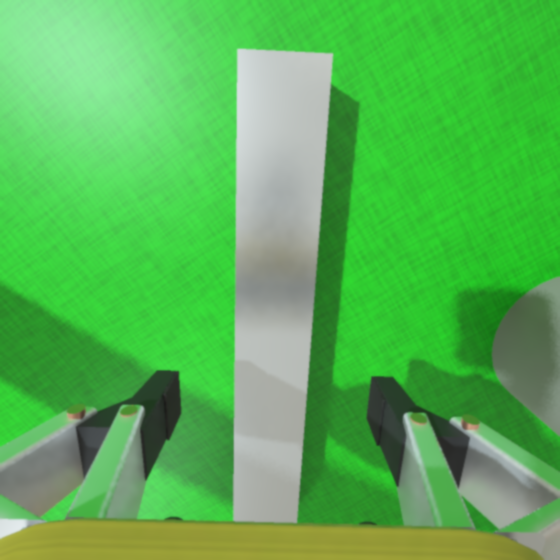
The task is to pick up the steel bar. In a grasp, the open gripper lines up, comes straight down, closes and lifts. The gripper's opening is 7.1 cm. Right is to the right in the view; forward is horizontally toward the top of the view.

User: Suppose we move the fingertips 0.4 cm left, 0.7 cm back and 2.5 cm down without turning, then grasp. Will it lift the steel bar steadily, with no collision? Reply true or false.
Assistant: false

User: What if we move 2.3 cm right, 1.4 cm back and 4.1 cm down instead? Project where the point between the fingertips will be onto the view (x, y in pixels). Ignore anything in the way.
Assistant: [321, 369]

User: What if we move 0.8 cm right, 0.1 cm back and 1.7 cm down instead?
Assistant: [294, 372]
